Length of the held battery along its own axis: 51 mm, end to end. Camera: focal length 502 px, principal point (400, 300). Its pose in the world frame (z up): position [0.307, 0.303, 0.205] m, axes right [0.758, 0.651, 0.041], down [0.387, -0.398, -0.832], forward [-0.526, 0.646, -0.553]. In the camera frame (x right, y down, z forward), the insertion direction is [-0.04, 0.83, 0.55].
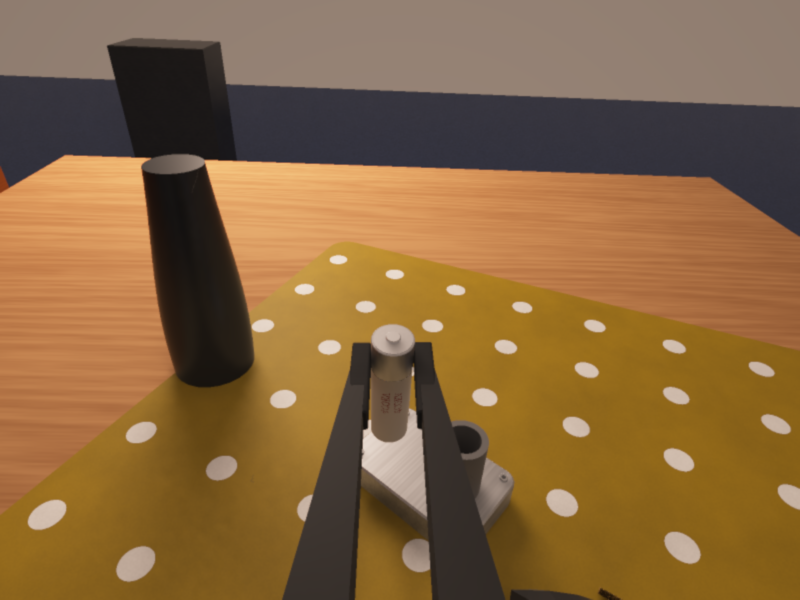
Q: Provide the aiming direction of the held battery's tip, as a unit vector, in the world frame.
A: [-0.10, 0.11, -0.99]
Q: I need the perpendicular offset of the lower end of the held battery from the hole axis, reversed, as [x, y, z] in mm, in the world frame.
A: [20.5, 23.8, 0.0]
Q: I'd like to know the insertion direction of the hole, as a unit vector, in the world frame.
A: [0.00, 0.00, -1.00]
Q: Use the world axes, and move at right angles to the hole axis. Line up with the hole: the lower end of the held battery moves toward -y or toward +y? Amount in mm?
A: +y, 23.8 mm
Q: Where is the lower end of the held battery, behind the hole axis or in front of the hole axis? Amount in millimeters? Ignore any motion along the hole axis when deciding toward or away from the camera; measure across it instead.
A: in front, 8.6 mm
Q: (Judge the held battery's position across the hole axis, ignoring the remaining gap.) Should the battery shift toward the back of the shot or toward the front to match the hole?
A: Toward the back
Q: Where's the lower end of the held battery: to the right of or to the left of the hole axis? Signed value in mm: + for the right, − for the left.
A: -30.2
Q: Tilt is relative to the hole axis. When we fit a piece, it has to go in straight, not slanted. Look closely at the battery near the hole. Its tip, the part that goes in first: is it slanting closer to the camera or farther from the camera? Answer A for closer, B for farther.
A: B
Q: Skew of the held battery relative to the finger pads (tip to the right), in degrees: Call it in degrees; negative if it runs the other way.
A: -2
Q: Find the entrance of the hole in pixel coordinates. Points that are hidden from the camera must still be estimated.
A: (463, 439)
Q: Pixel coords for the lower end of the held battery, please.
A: (389, 427)
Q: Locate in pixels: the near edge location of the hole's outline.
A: (463, 453)
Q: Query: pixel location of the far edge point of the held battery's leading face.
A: (391, 412)
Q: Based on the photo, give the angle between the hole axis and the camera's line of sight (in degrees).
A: 42°
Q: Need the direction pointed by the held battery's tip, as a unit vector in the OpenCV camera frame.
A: [-0.04, 0.74, 0.67]
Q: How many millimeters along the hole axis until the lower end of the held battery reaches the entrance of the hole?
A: 11.1 mm
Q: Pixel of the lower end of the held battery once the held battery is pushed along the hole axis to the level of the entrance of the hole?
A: (388, 446)
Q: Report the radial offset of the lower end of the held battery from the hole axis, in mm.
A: 31.4 mm
